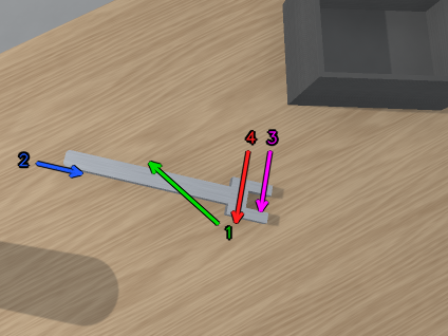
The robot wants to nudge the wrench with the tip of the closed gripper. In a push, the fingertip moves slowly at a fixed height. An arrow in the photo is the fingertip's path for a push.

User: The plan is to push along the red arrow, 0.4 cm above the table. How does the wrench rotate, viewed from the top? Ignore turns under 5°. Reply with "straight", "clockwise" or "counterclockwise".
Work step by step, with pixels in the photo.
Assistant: The push goes from (248, 152) to (236, 221).
In the photo, it goes mostly down.
The center of mass is at (174, 183).
The push's line passes right of the center of mass.
Pushing down, right of the center of mass, turns it clockwise.
Answer: clockwise
